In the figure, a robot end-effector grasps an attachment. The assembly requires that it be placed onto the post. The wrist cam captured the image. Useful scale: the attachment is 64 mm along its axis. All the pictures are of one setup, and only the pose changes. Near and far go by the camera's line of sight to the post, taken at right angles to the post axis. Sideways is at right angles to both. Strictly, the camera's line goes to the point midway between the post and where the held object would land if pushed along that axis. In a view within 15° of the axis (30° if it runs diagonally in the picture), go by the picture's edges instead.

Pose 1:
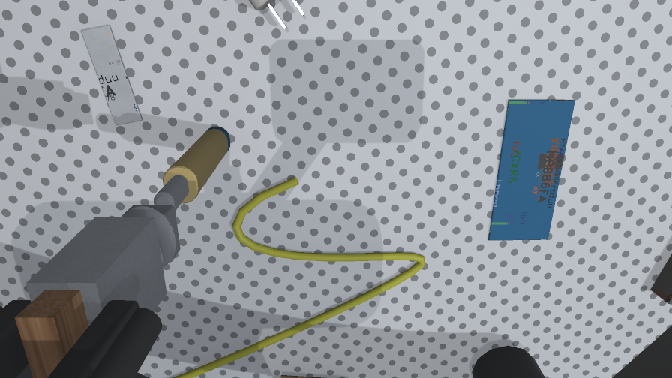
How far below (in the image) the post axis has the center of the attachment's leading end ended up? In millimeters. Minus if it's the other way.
-4
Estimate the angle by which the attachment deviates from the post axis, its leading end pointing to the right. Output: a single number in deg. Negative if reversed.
+3
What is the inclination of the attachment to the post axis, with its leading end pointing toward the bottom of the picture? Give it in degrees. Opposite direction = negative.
-1
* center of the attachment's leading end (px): x=156, y=228
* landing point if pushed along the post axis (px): x=180, y=197
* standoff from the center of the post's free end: 30 mm

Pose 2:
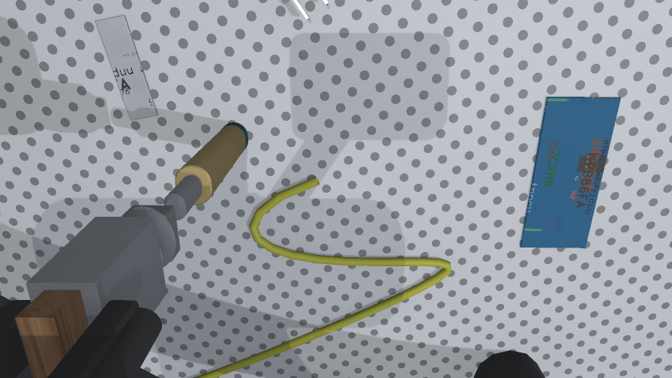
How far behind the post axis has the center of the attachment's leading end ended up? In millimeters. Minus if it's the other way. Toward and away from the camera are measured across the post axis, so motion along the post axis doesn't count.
0
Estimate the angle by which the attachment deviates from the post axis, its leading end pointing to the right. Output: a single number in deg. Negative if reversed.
0
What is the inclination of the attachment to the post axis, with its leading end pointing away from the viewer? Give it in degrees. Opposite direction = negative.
0
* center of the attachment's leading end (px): x=156, y=228
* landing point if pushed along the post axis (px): x=173, y=208
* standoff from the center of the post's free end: 17 mm

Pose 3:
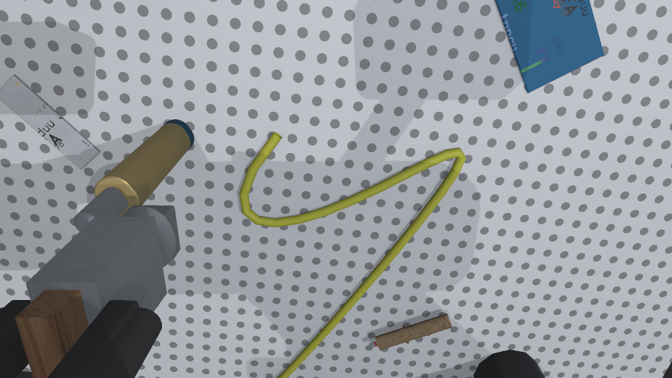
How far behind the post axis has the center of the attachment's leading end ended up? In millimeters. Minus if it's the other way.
-18
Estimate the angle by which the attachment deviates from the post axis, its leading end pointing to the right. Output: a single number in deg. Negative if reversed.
+4
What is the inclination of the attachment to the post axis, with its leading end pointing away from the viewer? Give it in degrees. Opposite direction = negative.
+1
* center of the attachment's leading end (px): x=156, y=228
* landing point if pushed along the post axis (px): x=159, y=225
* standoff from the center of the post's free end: 2 mm

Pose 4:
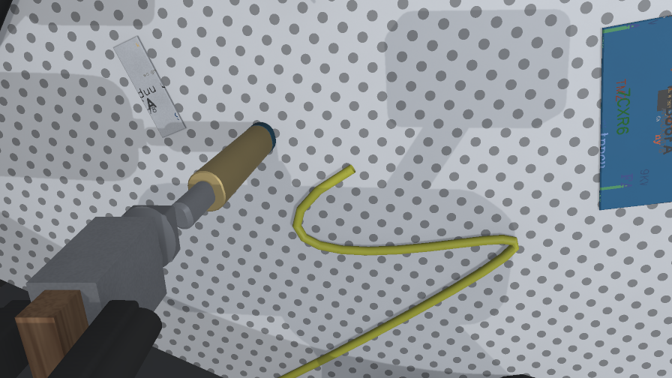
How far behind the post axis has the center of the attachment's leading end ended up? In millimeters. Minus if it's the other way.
+1
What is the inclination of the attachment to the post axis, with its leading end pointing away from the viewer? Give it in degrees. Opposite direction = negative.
+6
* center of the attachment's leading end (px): x=156, y=228
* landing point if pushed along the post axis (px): x=172, y=213
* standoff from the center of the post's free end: 12 mm

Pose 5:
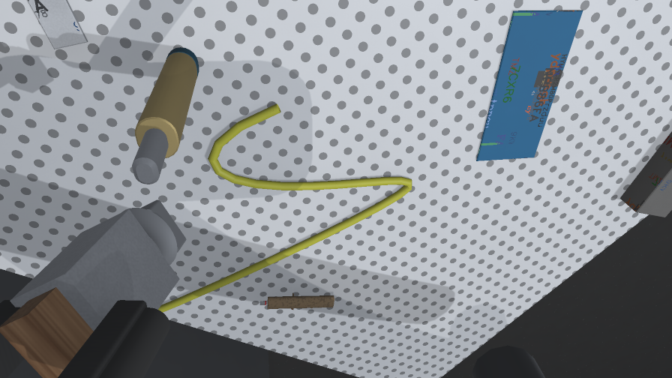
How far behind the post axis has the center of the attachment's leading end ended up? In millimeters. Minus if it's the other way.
+13
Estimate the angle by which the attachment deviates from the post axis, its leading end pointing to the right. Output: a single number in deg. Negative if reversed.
+14
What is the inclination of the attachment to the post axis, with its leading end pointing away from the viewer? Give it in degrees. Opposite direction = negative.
+9
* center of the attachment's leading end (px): x=155, y=228
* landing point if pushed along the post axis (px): x=161, y=207
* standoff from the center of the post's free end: 12 mm

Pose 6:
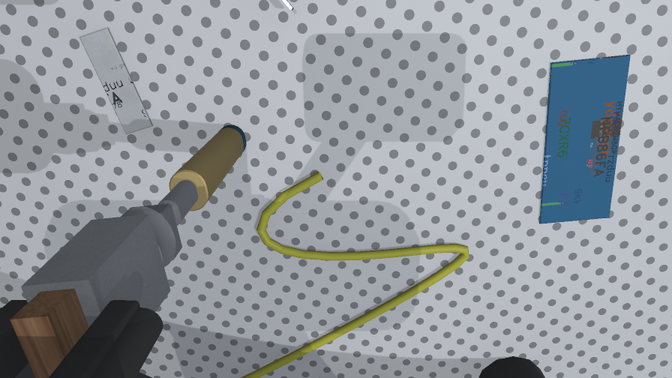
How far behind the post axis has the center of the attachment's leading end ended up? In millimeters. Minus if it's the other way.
0
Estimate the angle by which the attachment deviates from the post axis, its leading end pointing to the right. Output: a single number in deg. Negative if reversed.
0
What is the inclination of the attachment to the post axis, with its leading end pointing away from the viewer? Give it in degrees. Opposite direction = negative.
0
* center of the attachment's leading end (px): x=156, y=228
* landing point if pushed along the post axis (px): x=167, y=215
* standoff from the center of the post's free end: 11 mm

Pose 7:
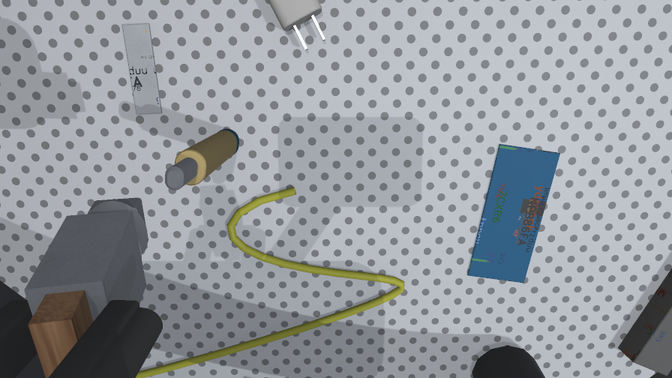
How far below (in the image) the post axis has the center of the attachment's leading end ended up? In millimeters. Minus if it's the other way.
+3
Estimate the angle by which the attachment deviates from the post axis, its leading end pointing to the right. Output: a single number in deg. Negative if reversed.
-12
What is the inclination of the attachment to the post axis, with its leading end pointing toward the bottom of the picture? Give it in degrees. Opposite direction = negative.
-10
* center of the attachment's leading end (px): x=122, y=221
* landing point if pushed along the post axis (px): x=172, y=185
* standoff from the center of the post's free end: 51 mm

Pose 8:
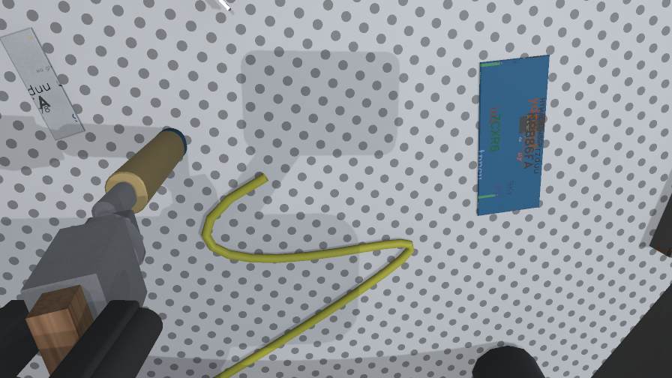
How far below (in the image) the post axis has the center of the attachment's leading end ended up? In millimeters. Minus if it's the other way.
+4
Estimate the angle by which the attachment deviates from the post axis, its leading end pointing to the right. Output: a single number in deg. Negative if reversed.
-8
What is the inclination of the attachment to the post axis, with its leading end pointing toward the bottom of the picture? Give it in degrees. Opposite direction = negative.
+1
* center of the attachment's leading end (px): x=117, y=236
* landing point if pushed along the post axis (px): x=123, y=228
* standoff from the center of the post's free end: 7 mm
